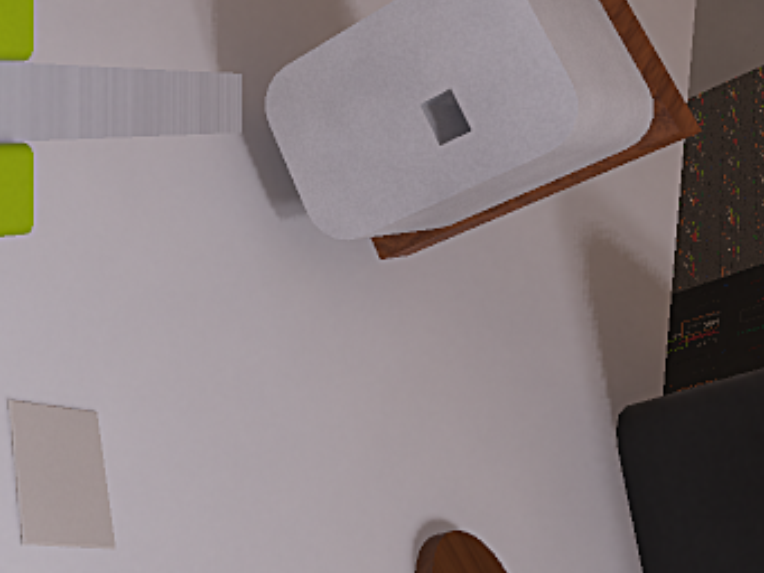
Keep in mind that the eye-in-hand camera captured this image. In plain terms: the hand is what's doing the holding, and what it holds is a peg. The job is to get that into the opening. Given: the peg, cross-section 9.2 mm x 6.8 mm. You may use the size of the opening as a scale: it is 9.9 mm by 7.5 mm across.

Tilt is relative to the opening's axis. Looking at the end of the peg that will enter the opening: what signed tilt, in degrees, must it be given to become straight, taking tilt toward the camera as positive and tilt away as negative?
9°
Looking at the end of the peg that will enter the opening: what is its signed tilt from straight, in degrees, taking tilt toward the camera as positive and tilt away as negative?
-9°
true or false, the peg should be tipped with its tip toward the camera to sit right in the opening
true
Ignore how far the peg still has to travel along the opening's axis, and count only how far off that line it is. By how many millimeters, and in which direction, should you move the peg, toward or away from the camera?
4 mm away from the camera
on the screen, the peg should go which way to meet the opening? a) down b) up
a
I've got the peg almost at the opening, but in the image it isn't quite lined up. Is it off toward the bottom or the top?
top
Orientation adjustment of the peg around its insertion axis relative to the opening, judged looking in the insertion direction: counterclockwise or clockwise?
counterclockwise
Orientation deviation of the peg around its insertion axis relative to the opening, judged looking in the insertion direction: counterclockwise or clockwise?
clockwise
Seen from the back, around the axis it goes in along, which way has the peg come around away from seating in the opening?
Clockwise
